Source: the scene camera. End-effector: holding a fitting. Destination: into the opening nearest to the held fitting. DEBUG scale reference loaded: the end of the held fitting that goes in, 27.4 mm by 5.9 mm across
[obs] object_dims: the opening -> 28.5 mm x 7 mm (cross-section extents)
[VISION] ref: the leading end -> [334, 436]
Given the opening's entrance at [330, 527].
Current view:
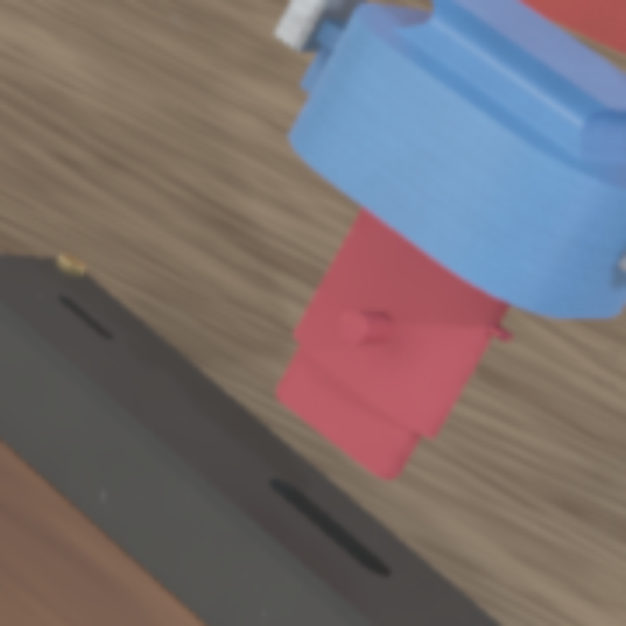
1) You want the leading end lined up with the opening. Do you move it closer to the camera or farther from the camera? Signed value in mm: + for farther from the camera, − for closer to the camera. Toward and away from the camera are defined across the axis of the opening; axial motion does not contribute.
-2.1
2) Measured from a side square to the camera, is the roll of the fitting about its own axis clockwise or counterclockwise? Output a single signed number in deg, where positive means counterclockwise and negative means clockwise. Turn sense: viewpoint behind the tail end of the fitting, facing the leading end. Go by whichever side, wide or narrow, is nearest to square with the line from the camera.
-26.2
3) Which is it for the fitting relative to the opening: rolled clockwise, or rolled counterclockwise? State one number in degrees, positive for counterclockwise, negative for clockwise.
4.7
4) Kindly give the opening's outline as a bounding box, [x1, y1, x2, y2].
[262, 479, 398, 576]
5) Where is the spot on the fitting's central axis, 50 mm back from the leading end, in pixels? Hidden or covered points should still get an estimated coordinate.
[476, 182]
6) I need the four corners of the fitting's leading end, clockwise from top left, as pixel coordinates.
[271, 394], [289, 393], [398, 478], [380, 480]
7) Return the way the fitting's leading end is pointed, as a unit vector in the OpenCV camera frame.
[-0.44, 0.82, 0.37]
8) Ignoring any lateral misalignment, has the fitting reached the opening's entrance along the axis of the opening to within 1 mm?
no
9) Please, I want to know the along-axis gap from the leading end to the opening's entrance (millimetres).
13.8 mm
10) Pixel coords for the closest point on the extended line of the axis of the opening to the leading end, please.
[368, 459]
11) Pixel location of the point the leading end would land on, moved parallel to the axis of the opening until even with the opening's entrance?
[297, 503]
